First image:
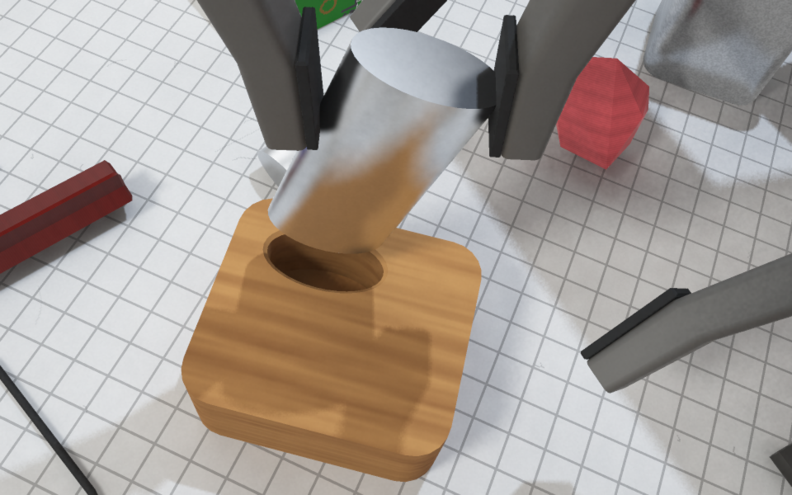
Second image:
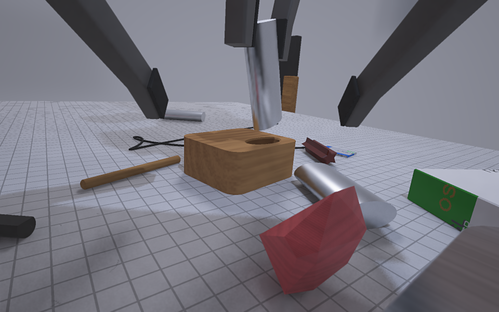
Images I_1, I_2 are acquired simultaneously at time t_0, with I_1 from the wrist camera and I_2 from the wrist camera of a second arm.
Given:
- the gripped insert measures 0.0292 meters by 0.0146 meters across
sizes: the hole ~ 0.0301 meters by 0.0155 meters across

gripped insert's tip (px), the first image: [328, 223]
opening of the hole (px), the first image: [325, 259]
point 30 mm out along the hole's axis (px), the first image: [326, 193]
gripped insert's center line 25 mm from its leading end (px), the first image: [363, 170]
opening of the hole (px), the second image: [263, 140]
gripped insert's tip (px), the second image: [268, 121]
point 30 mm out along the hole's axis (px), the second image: [267, 95]
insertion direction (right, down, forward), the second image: [-0.06, 0.96, 0.27]
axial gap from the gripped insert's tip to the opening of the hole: 1.32 cm
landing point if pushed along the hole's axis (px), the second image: [266, 141]
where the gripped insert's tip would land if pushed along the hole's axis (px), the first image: [327, 250]
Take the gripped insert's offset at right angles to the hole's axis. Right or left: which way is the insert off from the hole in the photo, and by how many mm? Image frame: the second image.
Right, 2.1 mm
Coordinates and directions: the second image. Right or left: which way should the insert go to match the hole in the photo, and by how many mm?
Left, 2.1 mm
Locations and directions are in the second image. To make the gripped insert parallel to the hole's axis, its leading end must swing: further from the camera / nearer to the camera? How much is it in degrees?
14 deg nearer
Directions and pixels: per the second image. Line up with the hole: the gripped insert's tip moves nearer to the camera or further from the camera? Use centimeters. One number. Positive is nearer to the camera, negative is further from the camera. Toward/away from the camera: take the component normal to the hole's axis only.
-0.15
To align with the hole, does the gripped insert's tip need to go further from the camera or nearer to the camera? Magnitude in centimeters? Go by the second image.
0.15 cm further
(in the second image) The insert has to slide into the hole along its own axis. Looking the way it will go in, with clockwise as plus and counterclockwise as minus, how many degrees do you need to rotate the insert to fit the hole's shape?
+11°
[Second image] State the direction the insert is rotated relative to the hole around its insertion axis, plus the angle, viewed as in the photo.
counterclockwise, 11°
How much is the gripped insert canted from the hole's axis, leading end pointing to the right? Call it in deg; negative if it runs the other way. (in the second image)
9
